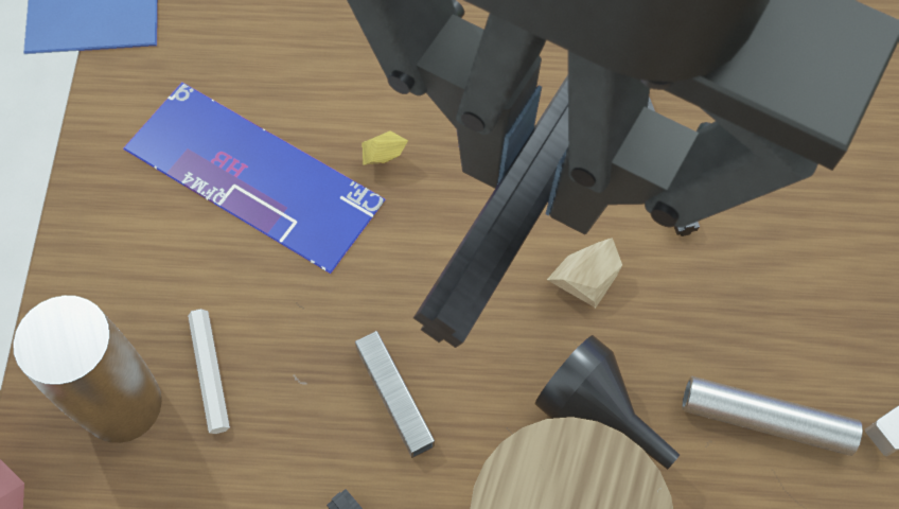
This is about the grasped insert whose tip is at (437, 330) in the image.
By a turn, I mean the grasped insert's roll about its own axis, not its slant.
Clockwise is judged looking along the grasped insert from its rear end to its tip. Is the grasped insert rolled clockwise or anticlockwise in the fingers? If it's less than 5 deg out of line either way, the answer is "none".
anticlockwise
